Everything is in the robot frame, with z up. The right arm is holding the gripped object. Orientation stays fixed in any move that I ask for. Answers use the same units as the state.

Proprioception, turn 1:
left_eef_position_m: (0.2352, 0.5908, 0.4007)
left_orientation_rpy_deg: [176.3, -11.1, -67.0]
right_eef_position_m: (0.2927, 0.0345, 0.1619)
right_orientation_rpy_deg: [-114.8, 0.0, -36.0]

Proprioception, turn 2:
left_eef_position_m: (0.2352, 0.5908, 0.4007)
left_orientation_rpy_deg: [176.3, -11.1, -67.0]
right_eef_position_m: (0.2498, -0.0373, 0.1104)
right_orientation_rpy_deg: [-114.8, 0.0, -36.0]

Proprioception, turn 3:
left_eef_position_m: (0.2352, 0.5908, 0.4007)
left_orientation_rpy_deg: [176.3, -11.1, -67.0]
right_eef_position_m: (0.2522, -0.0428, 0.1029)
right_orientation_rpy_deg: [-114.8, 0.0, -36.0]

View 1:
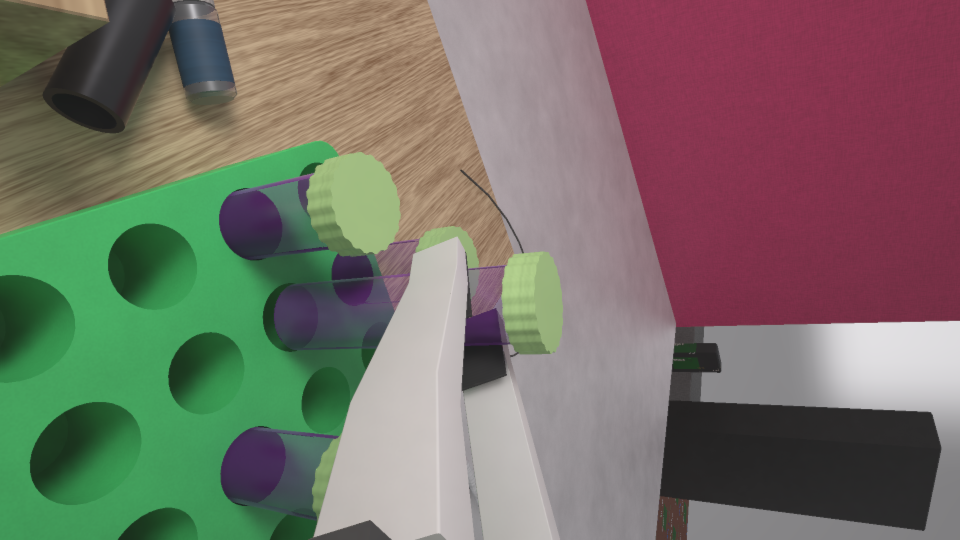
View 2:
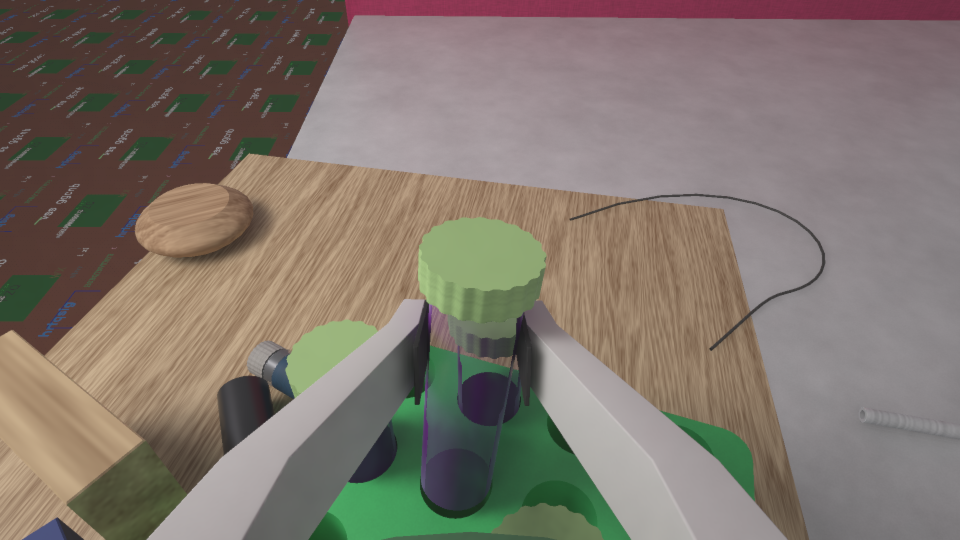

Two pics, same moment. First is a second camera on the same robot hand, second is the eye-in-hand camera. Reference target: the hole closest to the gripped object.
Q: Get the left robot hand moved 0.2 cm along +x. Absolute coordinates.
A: (0.2372, 0.5908, 0.4007)
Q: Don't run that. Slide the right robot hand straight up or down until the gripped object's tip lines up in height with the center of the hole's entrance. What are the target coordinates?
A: (0.2522, -0.0428, 0.0999)
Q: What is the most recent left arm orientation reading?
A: [176.3, -11.1, -67.0]
